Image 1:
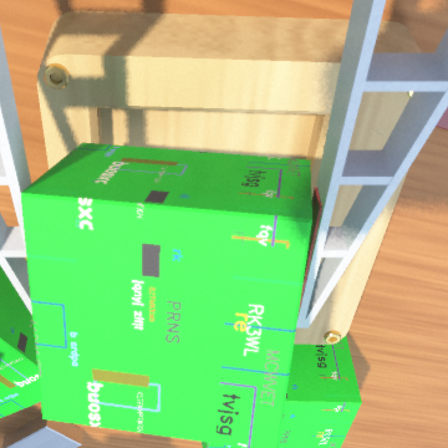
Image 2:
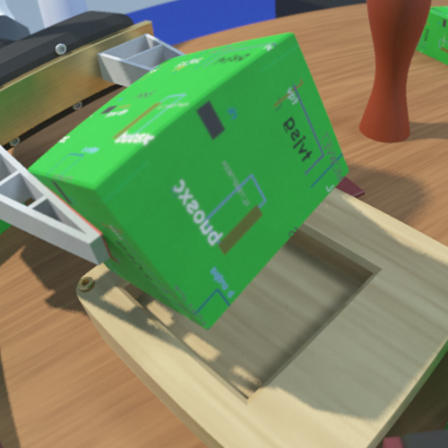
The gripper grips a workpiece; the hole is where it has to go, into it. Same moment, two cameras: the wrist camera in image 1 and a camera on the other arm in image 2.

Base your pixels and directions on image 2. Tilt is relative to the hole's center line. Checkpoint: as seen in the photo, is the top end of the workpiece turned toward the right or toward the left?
left
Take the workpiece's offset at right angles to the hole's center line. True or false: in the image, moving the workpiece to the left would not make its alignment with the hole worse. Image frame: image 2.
False
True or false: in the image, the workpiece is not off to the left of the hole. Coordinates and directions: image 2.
False
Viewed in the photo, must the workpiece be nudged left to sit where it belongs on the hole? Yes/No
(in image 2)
No
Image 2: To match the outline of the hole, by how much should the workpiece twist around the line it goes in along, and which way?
Clockwise, 1.8°.
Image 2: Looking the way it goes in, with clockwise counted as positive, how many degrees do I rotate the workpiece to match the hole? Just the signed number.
+1.8
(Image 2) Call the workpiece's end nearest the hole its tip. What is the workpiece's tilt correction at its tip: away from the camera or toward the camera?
The tip needs 8.3° away from the camera.
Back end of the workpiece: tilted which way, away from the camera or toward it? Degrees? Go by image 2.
Away from the camera, 8.3°
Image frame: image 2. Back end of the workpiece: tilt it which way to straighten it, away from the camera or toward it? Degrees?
Toward the camera, 8.3°
